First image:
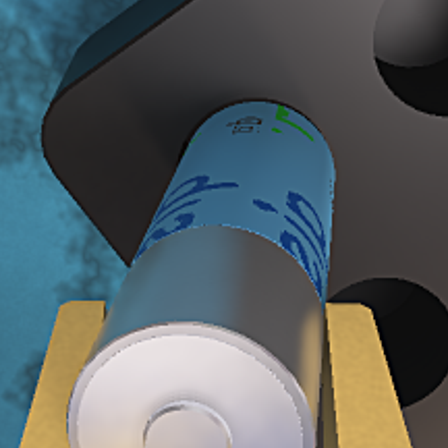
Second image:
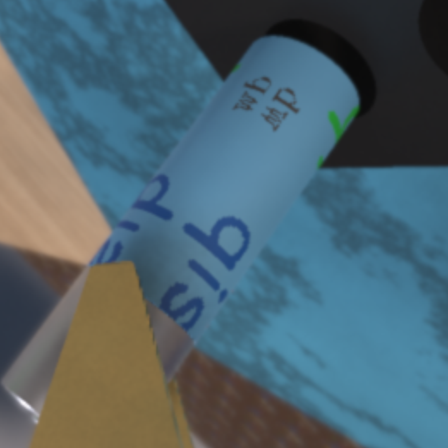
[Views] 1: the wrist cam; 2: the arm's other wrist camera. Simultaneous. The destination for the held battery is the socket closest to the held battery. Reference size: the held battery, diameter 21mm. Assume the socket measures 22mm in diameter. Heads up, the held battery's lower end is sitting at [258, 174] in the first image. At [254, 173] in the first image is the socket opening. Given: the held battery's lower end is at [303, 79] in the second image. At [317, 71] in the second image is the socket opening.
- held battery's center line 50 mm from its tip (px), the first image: [216, 332]
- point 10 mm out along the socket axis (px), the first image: [257, 196]
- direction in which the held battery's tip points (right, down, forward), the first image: [0.15, -0.32, 0.93]
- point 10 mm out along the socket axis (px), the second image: [284, 111]
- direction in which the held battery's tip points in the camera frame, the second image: [0.59, -0.78, 0.19]
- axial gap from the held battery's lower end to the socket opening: 3 mm
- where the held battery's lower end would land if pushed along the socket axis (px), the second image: [312, 68]
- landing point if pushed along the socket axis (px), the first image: [257, 168]
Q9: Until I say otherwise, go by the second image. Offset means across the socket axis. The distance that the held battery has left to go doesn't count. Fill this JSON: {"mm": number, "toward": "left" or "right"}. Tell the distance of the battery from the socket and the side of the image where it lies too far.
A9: {"mm": 1, "toward": "left"}
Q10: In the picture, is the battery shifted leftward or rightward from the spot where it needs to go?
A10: It's shifted leftward.
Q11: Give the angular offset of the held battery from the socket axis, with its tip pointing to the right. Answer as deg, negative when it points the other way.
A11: -4
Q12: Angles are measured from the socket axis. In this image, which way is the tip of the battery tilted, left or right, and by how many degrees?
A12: Left, 4 degrees
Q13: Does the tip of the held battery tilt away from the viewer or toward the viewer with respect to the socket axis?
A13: toward
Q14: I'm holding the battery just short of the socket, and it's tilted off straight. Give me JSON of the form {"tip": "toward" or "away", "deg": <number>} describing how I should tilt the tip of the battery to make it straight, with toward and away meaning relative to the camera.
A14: {"tip": "away", "deg": 6}
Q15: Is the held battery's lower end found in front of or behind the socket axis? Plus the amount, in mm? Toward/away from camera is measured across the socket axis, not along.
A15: 0 mm
